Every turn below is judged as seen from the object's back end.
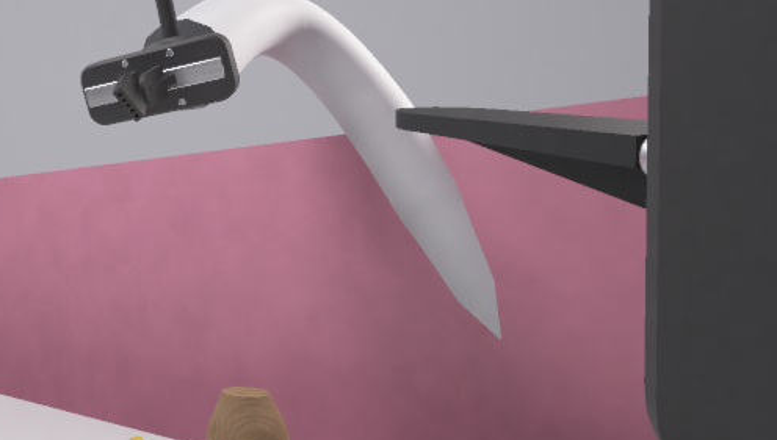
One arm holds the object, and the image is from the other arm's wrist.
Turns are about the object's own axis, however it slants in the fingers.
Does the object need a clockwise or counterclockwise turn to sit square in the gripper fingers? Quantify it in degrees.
Counterclockwise, 18 degrees
